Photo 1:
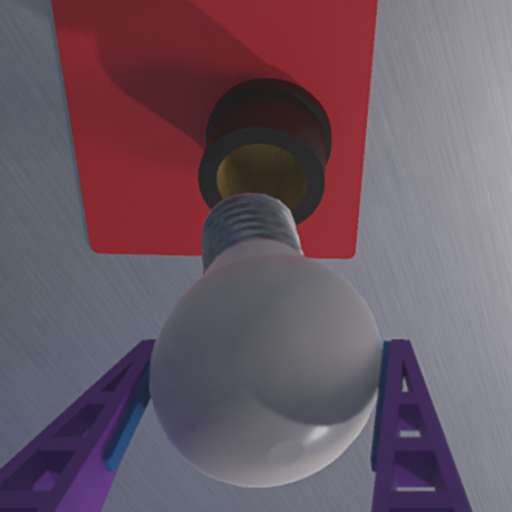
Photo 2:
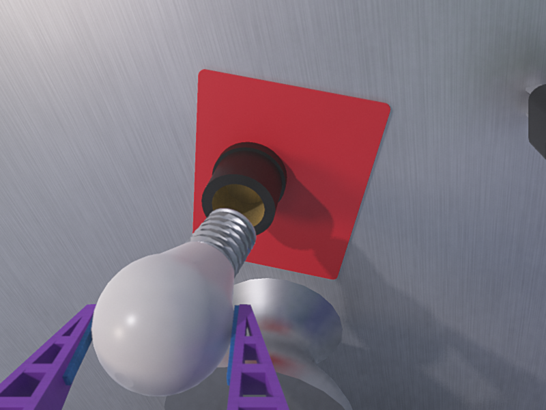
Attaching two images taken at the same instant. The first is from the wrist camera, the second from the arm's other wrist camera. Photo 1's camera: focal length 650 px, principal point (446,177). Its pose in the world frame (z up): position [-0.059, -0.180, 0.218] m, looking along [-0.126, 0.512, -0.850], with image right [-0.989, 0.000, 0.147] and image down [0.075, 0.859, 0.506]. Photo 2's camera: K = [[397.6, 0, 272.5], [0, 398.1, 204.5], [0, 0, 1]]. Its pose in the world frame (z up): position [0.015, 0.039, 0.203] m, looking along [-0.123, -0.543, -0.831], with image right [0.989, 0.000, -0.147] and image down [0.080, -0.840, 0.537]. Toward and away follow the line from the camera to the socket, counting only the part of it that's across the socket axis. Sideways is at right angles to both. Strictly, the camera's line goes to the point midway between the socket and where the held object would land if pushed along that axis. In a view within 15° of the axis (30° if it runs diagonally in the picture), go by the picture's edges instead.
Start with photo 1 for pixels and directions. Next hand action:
Tilt the held bulb's tail end 10° left and 5° away from the camera, pivoting on its leading end. Move the held bulb 1.5 mm right and 2.7 mm towards the camera. Then slide it straight in.
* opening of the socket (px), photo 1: (262,182)
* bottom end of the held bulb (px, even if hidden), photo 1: (248,229)
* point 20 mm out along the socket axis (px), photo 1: (256,217)
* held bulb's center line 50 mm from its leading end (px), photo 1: (268,346)
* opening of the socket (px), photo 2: (238,207)
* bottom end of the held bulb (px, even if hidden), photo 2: (231,230)
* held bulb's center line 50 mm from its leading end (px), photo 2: (174,309)
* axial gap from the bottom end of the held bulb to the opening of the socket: 22.4 mm
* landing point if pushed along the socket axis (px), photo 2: (242,204)
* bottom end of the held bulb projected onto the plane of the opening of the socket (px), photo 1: (256,188)
